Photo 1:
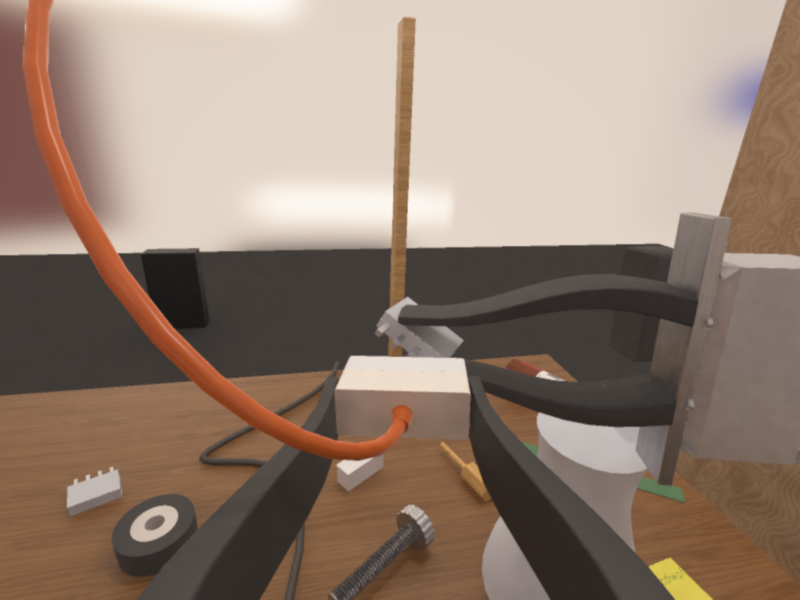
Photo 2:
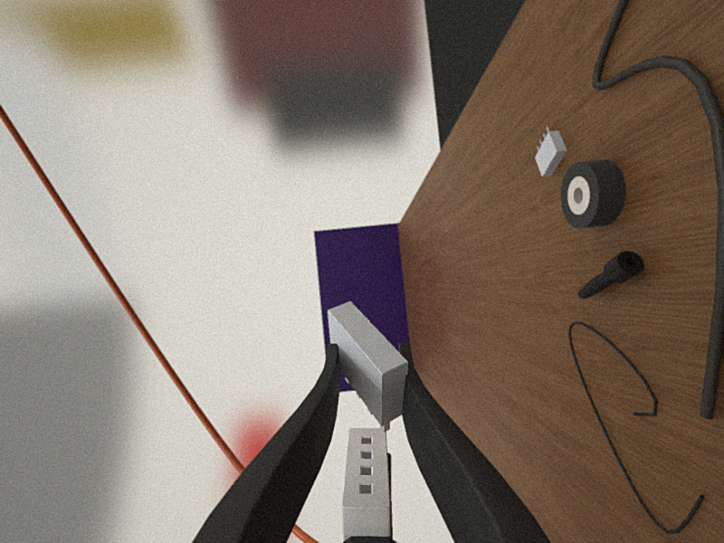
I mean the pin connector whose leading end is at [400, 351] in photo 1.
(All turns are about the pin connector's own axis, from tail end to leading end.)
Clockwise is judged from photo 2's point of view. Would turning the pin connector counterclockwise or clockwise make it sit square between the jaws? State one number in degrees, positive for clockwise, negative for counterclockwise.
32

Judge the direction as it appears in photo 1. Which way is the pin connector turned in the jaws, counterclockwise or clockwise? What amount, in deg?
32° clockwise

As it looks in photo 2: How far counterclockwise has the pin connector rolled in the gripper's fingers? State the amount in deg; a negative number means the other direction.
32
